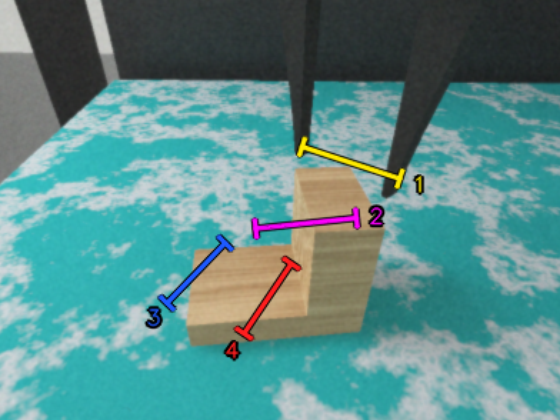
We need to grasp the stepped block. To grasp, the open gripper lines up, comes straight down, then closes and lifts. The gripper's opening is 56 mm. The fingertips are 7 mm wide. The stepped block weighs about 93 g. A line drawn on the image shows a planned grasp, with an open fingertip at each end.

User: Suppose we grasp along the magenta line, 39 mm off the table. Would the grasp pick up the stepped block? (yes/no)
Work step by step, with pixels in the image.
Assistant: Open fingertips: [255, 228] and [356, 218]
Way in: clear.
The fingers overlap it by 27 mm from their tips.
Width at the pads: 28 mm
Once gripped, the pads press on it head-on.
Weight: about 93 g
Center of mass: [300, 263], 22 mm horizontally from the middle of where it's gripped
The pads can hold that.
Answer: yes
